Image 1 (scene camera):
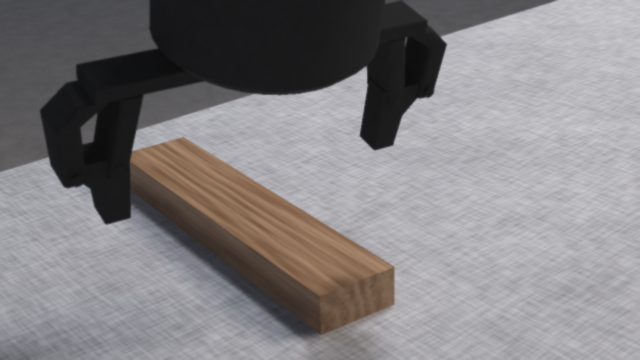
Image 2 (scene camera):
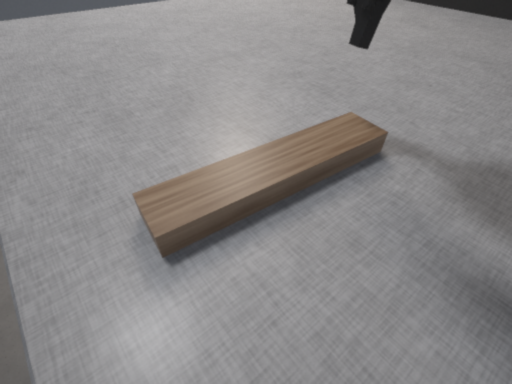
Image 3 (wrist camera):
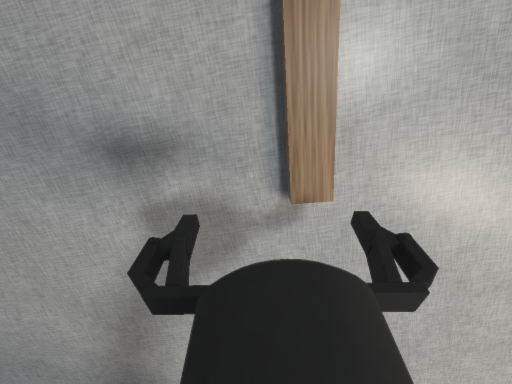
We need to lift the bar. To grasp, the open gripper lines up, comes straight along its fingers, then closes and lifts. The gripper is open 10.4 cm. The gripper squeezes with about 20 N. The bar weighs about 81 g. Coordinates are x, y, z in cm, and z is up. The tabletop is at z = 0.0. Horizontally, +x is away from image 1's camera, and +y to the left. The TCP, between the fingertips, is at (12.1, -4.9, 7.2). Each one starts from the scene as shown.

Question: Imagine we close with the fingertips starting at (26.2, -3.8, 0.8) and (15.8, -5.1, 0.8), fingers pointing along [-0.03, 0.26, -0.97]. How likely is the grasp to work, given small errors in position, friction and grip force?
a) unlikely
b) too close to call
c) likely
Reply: a

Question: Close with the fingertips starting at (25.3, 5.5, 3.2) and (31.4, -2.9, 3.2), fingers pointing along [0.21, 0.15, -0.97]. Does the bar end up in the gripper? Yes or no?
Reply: No

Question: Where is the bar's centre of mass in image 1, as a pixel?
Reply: (241, 220)

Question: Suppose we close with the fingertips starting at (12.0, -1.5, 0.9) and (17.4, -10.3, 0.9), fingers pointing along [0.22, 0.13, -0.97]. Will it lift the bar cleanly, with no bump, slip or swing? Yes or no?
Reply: Yes

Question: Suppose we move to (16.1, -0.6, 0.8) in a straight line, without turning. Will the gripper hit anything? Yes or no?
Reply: Yes

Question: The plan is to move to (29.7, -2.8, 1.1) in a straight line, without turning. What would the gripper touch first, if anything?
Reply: The bar
